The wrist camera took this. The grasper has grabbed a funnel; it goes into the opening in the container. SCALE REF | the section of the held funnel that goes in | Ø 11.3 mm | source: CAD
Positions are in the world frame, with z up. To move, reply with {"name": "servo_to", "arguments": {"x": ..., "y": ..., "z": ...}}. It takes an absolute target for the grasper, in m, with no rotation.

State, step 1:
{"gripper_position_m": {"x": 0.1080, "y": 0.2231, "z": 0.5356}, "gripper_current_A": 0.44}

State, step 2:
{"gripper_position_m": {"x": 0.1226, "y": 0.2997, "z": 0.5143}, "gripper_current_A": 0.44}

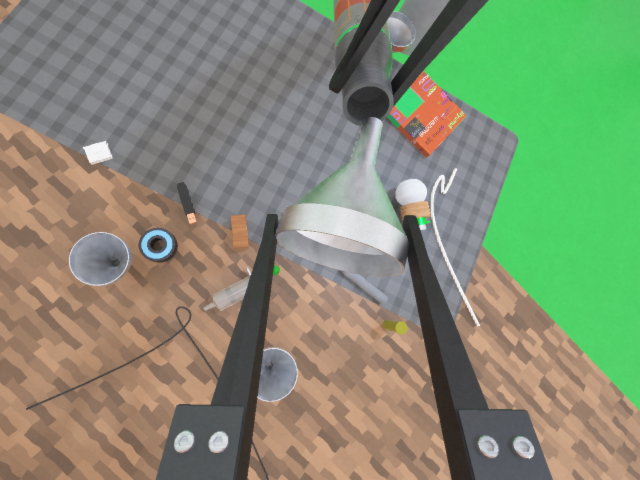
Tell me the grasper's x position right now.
0.1226 m
